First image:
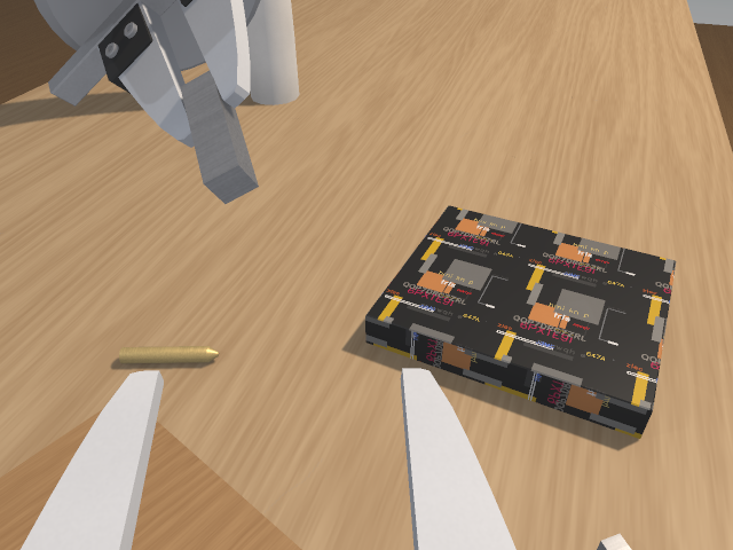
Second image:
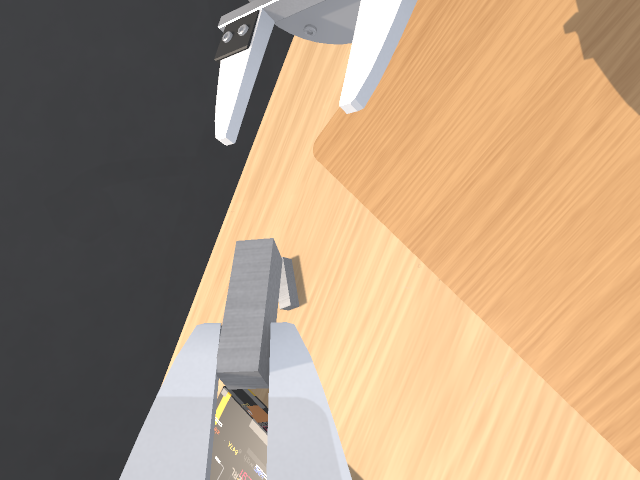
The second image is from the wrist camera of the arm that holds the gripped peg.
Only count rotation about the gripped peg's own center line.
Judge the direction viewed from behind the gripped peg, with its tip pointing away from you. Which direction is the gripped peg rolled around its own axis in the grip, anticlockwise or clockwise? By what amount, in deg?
anticlockwise, 13 degrees
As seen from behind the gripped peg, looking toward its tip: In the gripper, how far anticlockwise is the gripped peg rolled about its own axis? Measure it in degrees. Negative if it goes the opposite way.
+13
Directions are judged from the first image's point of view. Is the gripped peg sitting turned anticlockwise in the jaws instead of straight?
no
